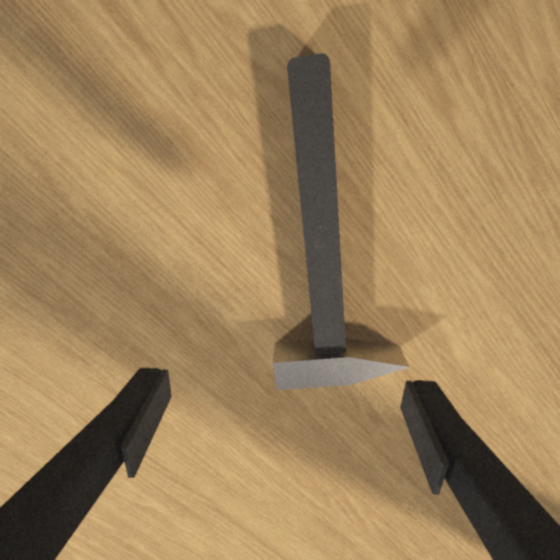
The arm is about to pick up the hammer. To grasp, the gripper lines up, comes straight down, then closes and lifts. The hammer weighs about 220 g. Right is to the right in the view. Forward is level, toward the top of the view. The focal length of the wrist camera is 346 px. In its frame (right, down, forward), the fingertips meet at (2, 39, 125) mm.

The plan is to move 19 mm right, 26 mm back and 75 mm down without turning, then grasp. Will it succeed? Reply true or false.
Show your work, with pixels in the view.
Open fingertips: (249, 331) and (392, 337)
Their height above the table: 10 mm
Way in: clear.
The fingers overlap it by 5 mm from their tips.
Width at the pads: 20 mm
Once gripped, the pads press on it head-on.
Weight: about 220 g
Center of mass: (325, 349), 10 mm horizontally from the middle of where it's gripped
The pads can hold that.
Answer: true

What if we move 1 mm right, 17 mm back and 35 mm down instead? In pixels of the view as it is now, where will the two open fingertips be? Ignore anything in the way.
(200, 360) and (377, 368)

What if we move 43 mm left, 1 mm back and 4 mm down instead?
(62, 375) and (282, 386)

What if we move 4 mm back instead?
(172, 392) and (400, 403)

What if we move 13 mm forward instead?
(165, 354) and (407, 364)

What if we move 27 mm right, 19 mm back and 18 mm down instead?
(252, 392) and (449, 402)

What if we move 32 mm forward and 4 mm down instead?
(162, 300) and (412, 310)

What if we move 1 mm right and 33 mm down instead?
(196, 332) and (383, 340)
